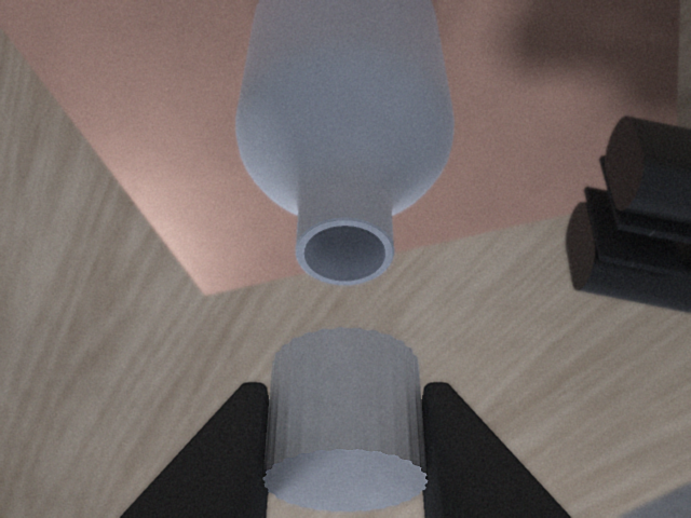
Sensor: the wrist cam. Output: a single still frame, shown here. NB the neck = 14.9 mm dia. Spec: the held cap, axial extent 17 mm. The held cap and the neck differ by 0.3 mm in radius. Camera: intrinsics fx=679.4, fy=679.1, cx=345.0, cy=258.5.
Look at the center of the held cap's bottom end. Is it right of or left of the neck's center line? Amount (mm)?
0 mm
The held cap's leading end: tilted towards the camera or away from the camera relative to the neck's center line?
towards
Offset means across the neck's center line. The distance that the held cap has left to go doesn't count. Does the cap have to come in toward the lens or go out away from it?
in
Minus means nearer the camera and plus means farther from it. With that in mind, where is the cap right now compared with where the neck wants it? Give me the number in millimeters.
+7 mm
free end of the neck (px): [344, 254]
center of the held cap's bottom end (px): [345, 367]
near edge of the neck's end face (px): [344, 218]
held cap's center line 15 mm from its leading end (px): [345, 470]
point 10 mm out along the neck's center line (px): [344, 307]
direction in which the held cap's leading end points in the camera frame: [0.00, -0.77, 0.64]
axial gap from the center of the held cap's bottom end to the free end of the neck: 15 mm
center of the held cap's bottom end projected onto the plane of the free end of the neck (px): [345, 284]
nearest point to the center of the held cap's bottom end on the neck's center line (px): [344, 339]
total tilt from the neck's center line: 3°
